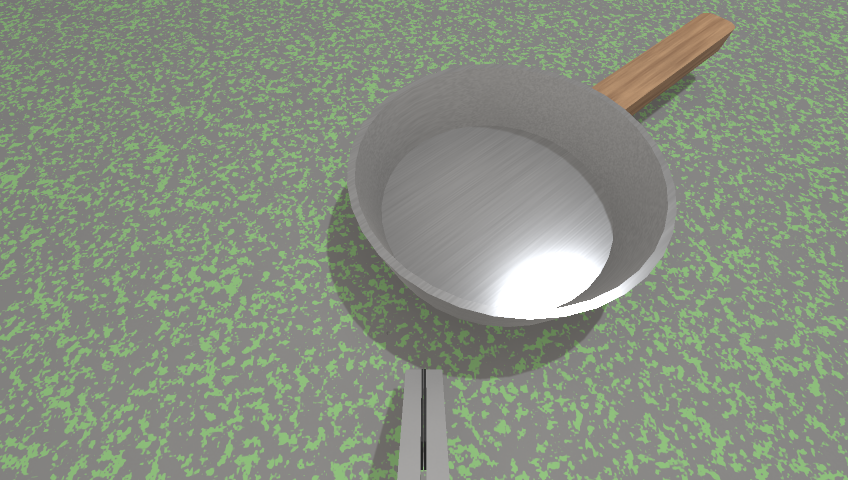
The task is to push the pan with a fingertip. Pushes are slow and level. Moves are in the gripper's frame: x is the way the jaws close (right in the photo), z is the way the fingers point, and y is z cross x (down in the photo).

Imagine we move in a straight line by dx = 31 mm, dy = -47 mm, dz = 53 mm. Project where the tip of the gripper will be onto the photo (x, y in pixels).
[487, 230]

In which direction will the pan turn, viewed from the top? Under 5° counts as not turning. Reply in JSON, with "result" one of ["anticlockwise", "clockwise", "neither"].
{"result": "neither"}

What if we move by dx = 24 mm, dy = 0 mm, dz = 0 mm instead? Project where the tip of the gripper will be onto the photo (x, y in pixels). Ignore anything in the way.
[484, 381]

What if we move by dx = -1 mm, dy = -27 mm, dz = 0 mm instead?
[422, 322]

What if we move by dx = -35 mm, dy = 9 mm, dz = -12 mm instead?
[331, 421]
